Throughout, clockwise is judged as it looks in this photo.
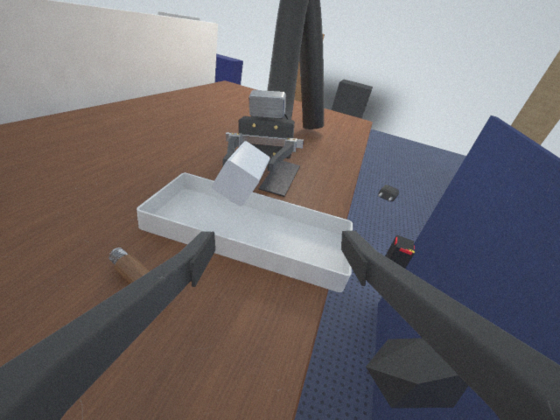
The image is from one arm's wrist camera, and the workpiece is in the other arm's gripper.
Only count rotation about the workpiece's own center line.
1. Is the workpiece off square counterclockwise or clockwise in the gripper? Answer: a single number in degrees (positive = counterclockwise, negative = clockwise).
-30.4
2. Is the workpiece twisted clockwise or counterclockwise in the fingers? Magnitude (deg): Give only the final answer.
clockwise, 30.4°
